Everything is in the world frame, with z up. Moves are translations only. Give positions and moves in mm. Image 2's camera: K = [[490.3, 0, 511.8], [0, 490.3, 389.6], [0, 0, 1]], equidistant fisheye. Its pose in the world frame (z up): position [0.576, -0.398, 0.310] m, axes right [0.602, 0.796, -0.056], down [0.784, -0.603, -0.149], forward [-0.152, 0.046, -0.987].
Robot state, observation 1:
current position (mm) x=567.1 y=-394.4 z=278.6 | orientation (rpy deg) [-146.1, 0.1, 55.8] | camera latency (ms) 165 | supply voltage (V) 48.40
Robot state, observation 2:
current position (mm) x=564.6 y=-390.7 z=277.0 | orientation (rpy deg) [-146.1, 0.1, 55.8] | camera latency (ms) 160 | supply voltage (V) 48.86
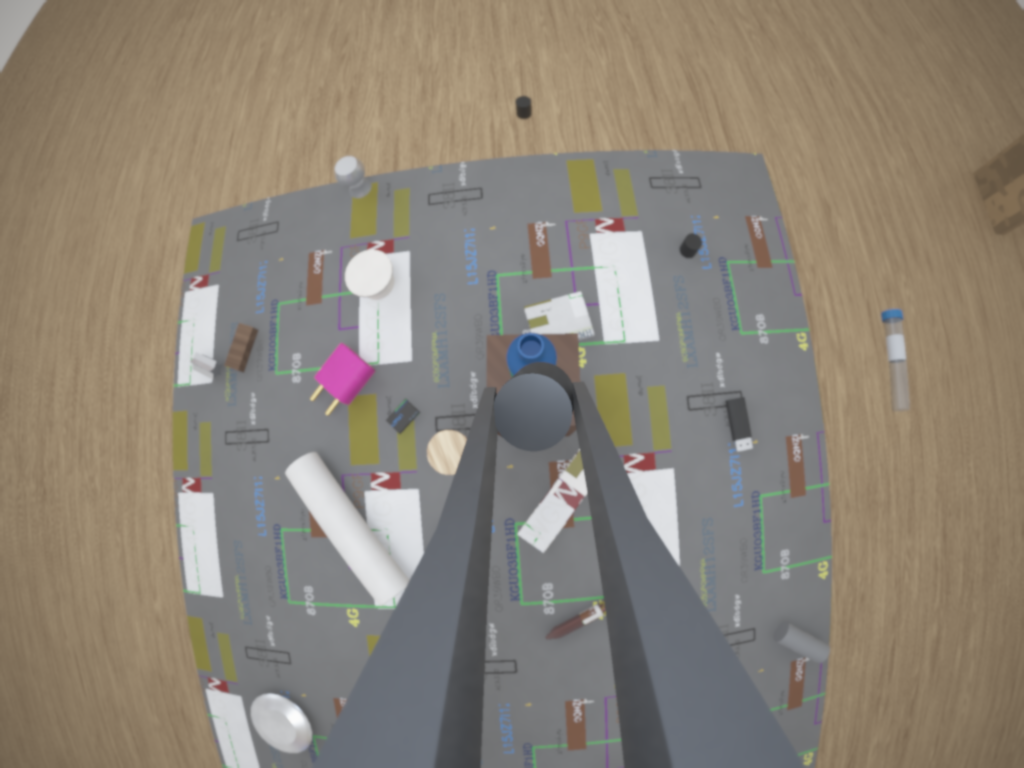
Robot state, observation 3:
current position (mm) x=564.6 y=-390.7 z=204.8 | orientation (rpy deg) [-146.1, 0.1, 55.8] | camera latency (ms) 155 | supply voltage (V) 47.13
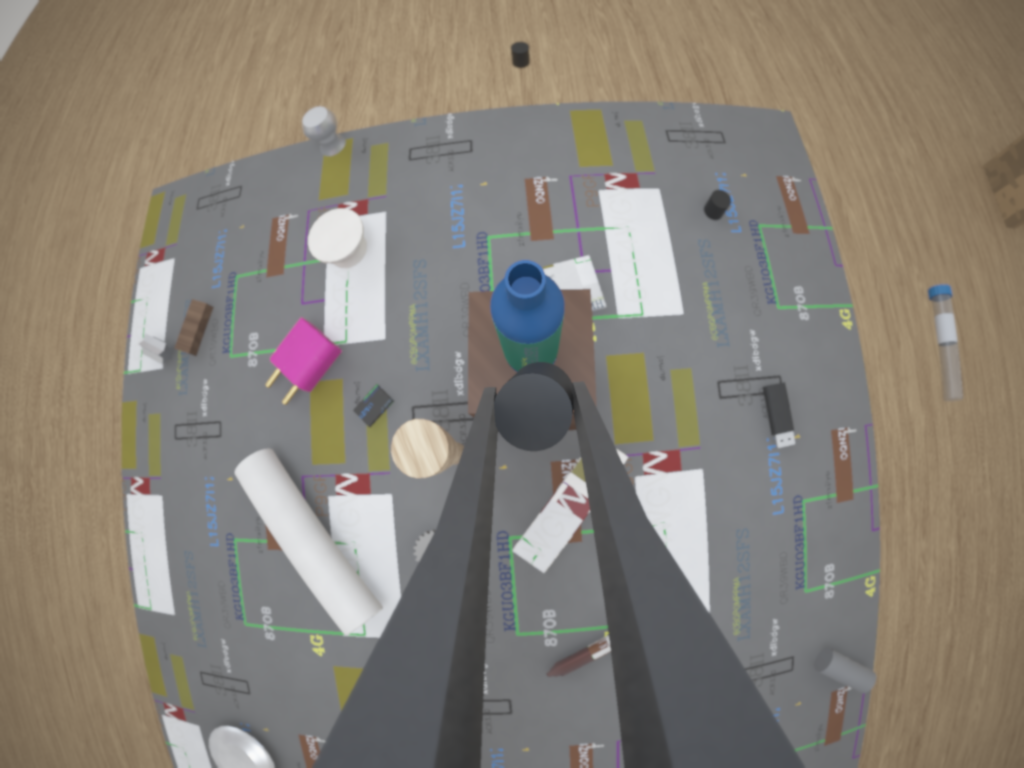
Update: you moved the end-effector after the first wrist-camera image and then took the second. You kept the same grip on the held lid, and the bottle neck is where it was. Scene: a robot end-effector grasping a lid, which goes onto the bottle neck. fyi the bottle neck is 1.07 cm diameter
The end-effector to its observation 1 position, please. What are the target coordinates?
x=567.1 y=-394.4 z=278.6
